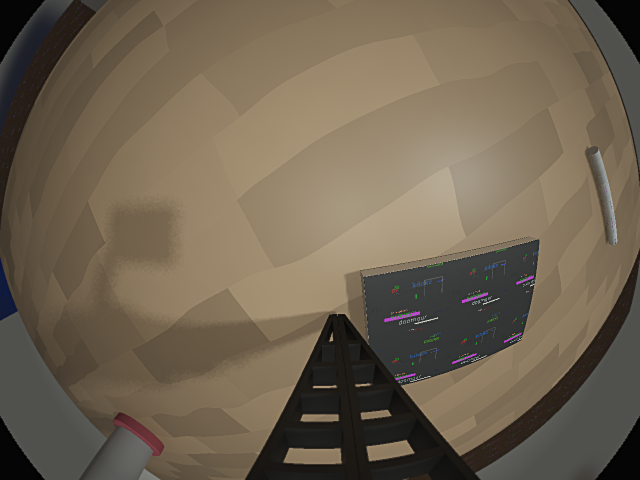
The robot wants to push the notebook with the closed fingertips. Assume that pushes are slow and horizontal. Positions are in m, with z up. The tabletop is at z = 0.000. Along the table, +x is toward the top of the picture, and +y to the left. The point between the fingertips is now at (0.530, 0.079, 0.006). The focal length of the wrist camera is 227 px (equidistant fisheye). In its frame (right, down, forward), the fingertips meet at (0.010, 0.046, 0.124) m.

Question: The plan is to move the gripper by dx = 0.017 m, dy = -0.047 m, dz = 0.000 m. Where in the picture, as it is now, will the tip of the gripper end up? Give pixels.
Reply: (418, 290)

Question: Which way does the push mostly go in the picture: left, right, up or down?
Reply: right

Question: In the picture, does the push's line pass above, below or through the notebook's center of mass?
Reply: Above it

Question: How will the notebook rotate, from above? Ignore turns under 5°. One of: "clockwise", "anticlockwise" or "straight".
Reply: clockwise
